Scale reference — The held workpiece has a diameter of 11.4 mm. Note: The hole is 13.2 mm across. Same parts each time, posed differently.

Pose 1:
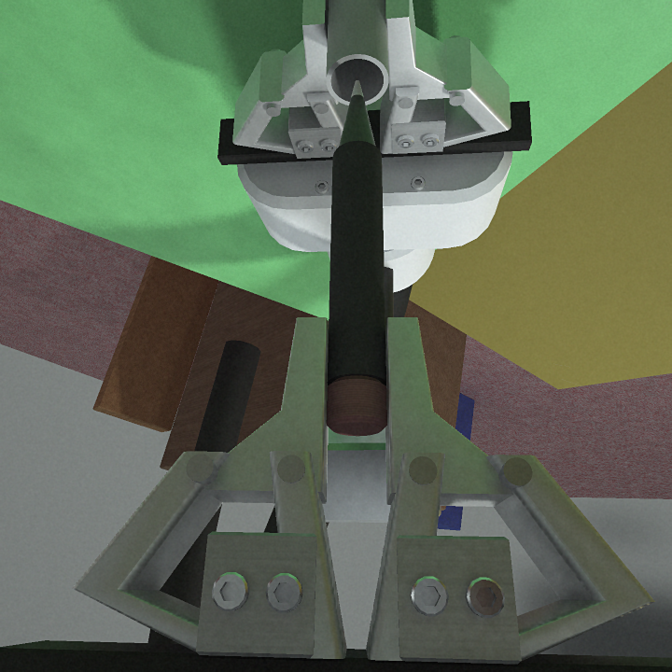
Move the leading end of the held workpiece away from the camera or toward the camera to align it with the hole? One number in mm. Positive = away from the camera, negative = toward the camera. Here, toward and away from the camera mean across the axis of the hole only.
0.0
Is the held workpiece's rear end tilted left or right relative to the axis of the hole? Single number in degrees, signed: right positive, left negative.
0
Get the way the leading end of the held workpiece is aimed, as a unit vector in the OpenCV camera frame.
[0.02, -0.91, 0.41]

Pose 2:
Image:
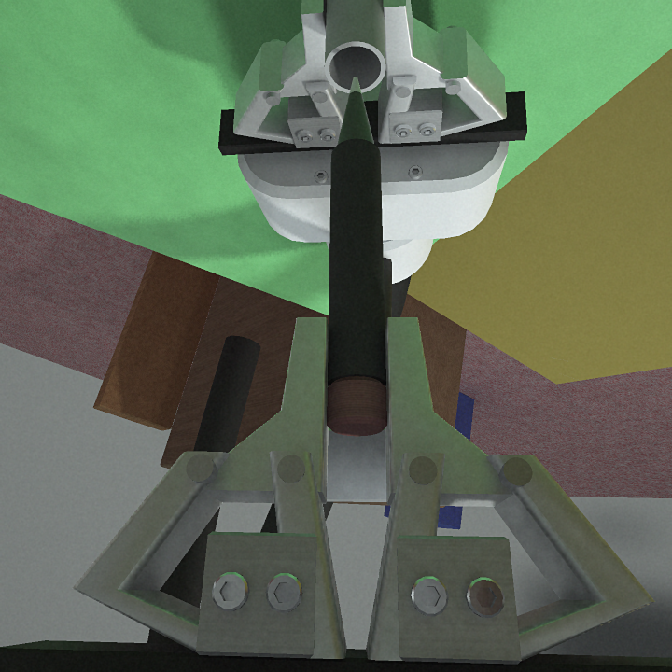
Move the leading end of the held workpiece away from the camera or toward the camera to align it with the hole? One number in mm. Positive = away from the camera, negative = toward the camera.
+2.1
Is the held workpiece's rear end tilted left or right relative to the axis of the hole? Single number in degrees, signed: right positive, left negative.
0
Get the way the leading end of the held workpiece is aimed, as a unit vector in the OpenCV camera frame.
[0.01, -0.92, 0.39]

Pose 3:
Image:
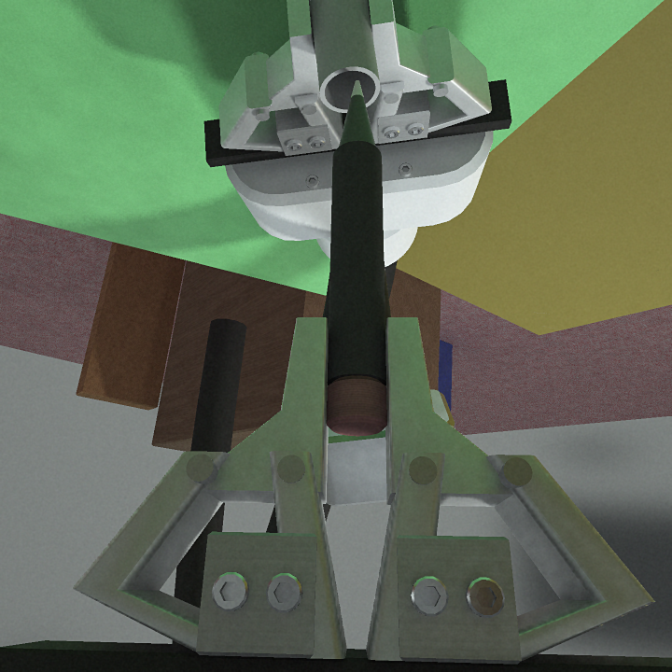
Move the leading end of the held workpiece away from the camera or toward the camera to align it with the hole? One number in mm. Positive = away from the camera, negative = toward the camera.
+4.1
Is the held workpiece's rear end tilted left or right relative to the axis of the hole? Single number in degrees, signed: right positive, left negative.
-6
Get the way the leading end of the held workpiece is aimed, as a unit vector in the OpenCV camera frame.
[0.02, -0.91, 0.41]

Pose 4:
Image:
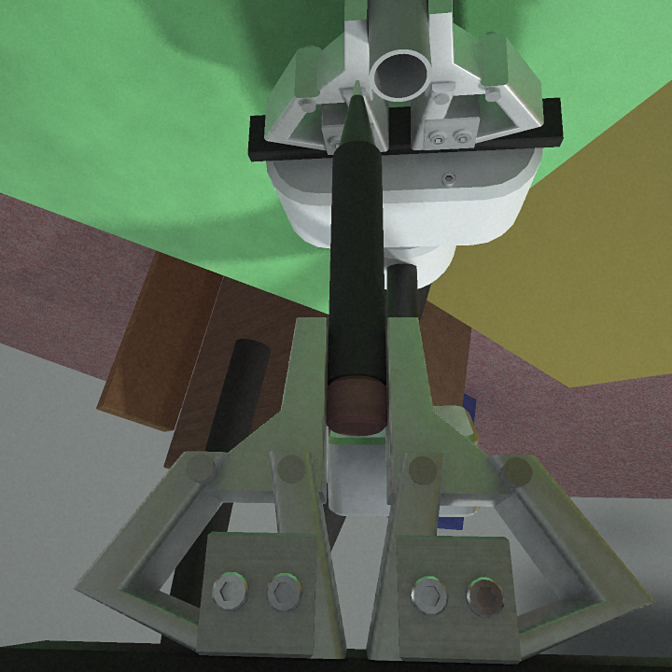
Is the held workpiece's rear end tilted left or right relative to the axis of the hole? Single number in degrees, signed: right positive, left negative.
0
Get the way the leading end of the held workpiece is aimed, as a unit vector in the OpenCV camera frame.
[0.02, -0.91, 0.41]

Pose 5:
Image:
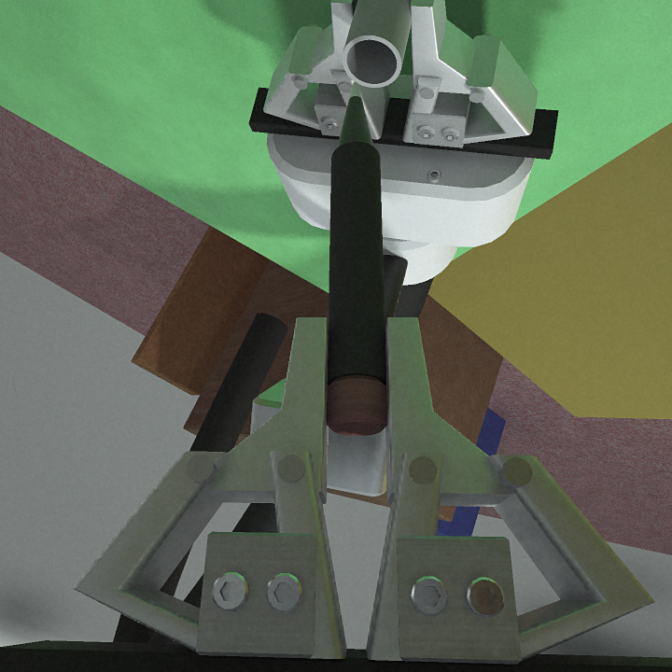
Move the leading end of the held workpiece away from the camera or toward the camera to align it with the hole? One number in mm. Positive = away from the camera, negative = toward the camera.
+0.9
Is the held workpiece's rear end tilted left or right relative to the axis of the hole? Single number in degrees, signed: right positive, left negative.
+11
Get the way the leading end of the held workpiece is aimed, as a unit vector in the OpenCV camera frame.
[0.01, -0.91, 0.42]

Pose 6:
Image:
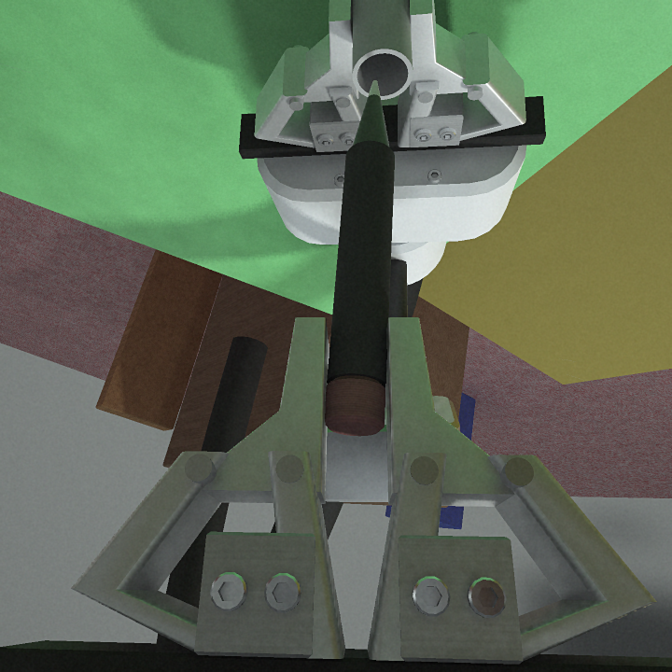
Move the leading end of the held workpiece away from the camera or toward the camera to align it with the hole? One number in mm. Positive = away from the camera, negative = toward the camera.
+3.7
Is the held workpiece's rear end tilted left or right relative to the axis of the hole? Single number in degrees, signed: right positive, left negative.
-3
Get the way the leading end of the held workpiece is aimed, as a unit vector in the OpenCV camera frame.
[0.08, -0.91, 0.41]

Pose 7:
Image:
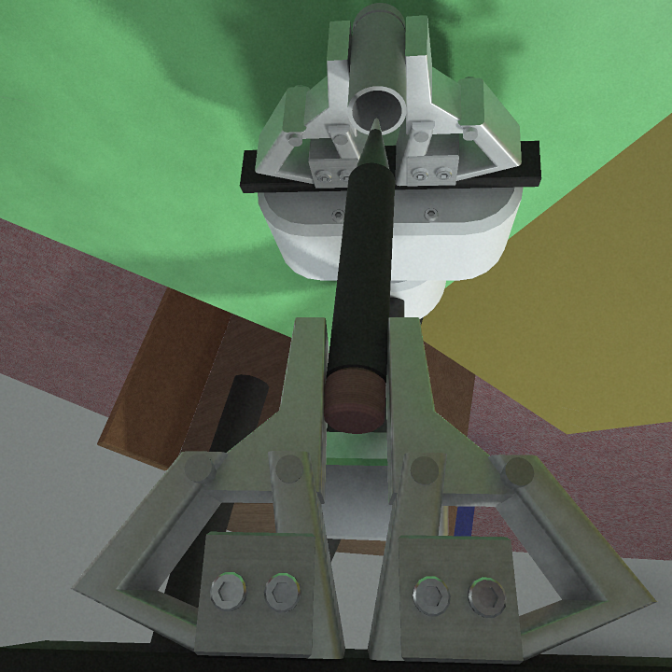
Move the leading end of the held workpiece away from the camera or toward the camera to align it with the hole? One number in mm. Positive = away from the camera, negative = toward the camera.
-1.5
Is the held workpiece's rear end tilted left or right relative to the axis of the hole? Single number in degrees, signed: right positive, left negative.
-2
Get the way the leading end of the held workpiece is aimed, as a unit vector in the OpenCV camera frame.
[0.09, -0.83, 0.55]

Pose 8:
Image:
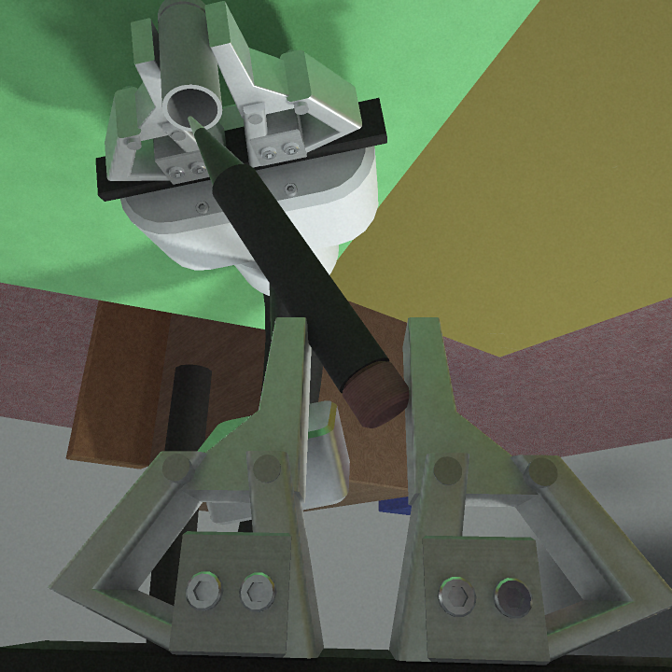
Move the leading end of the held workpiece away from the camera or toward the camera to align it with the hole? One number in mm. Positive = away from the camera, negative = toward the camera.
+8.0
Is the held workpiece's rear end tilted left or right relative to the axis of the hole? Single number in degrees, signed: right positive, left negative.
+21
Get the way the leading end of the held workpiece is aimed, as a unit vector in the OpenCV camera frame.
[-0.51, -0.77, 0.38]
